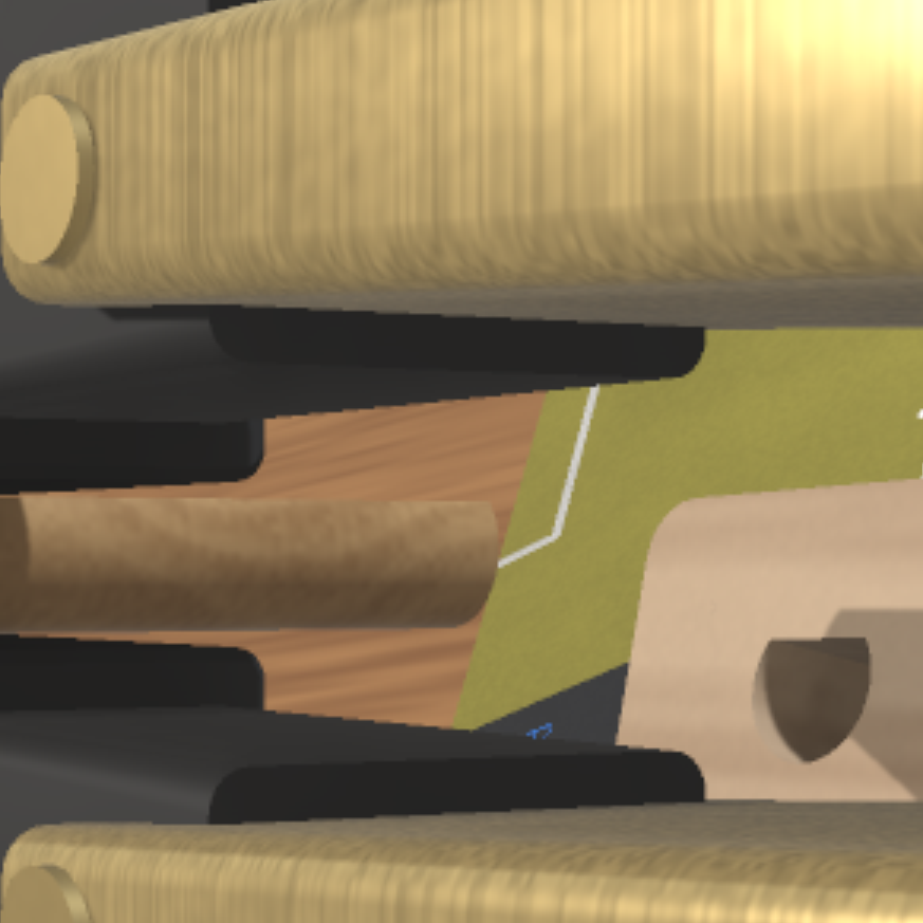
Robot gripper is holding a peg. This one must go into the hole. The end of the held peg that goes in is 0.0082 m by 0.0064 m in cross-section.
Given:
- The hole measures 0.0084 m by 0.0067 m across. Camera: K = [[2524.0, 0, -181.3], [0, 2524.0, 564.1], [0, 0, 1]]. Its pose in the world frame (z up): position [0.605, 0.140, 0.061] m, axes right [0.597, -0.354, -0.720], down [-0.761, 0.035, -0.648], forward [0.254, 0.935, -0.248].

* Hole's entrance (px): [809, 684]
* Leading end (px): [448, 548]
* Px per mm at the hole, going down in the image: 19.3
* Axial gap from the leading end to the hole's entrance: 19.8 mm
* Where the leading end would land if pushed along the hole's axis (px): [752, 631]
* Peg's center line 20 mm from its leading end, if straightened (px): [106, 456]

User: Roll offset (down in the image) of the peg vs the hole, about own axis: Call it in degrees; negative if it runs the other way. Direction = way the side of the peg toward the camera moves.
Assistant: +2

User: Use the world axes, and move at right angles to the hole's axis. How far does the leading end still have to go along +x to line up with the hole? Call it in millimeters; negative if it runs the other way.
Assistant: -2.5

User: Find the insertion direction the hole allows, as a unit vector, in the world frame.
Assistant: [0.46, 0.00, -0.89]

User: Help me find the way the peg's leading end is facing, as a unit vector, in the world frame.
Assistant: [0.65, 0.04, -0.76]

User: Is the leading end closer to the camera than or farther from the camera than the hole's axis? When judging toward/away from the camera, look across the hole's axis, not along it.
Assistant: Farther

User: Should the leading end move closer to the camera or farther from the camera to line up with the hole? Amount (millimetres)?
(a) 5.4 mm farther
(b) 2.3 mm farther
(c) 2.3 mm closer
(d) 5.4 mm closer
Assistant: d

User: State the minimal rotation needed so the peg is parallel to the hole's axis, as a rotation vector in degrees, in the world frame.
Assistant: [-2, 13, -1]

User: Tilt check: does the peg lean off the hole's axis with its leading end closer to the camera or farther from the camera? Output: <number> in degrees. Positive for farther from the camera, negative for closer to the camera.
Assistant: +5

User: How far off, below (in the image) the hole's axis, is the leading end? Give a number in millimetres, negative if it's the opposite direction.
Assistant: -1.9

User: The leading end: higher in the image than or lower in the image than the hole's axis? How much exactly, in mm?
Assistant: Higher, 1.9 mm
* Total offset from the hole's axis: 5.7 mm
